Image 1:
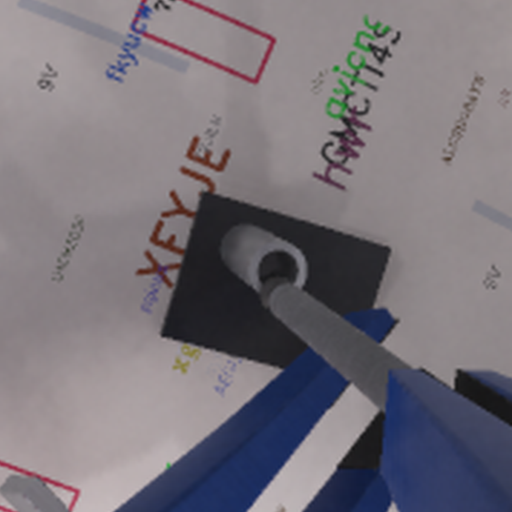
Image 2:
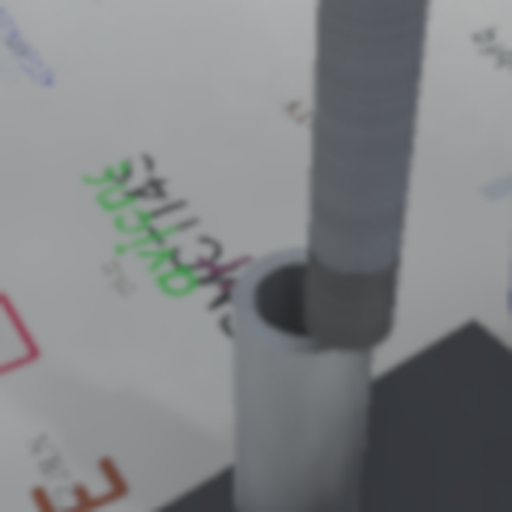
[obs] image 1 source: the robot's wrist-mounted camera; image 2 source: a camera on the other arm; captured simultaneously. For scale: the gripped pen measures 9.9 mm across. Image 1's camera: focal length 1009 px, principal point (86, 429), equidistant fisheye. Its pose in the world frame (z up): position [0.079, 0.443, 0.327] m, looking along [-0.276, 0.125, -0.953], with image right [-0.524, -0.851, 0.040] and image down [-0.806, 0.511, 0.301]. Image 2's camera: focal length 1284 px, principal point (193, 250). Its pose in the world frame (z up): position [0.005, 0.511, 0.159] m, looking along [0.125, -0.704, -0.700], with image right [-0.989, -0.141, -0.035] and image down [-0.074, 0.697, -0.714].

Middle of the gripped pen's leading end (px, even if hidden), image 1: (276, 293)
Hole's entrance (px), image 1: (278, 270)
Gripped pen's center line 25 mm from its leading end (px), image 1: (297, 310)
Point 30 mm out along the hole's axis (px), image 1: (304, 288)
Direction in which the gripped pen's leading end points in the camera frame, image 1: [-0.04, -0.30, 0.95]
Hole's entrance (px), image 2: (304, 298)
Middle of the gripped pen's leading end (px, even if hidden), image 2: (348, 325)
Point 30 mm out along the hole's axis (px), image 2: (312, 89)
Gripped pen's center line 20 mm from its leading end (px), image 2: (358, 192)
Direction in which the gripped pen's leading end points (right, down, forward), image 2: [0.03, 0.71, 0.70]
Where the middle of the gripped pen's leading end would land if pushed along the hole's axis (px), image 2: (348, 326)
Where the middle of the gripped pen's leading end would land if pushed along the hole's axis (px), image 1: (276, 293)

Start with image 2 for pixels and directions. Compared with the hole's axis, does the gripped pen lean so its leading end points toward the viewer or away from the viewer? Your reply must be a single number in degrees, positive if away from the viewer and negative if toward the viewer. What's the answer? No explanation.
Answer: 0

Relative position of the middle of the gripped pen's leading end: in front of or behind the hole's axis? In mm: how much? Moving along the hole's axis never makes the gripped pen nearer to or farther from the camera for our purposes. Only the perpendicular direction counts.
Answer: 3.8 mm in front

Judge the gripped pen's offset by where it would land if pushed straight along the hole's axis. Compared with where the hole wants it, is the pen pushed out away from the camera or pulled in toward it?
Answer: Pulled in

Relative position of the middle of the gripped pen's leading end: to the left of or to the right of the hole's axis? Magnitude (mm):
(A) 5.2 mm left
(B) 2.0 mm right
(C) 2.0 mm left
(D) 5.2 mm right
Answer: D

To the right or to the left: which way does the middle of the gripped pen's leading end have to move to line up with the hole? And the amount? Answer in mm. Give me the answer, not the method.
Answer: 5.2 mm left

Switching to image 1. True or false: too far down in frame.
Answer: True

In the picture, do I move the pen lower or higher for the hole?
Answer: Move it higher in the picture.
